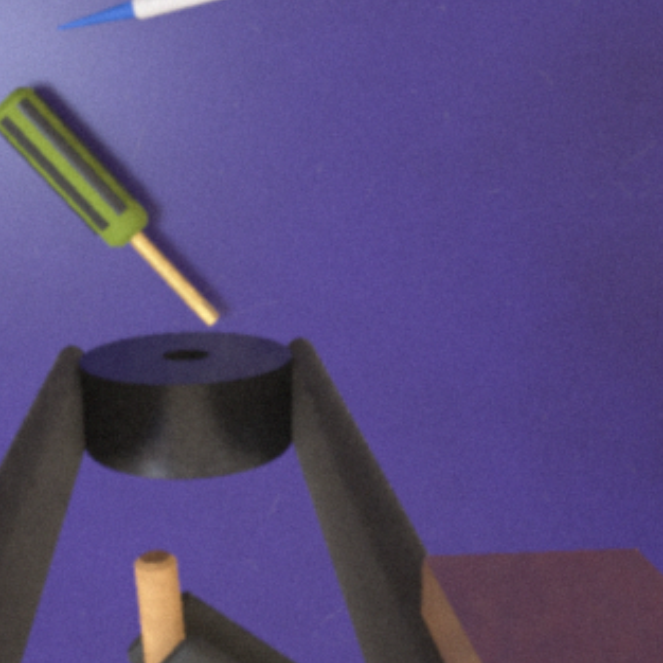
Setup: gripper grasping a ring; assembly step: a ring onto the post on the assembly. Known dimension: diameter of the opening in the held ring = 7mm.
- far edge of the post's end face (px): [154, 550]
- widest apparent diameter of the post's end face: 31 px
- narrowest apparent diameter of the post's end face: 14 px
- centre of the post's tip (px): [155, 556]
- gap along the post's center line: 17.2 mm
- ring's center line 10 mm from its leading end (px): [186, 376]
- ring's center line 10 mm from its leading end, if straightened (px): [182, 377]
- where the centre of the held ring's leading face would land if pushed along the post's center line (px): [198, 547]

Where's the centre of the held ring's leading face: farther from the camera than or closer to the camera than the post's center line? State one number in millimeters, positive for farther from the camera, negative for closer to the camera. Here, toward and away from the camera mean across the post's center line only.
+1.5

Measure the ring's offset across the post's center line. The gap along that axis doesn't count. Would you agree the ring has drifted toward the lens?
No
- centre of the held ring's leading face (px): [188, 441]

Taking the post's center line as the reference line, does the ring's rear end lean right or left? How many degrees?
right, 3°

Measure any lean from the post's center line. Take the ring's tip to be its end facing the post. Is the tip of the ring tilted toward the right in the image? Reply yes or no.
no
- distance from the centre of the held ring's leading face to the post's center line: 6.9 mm
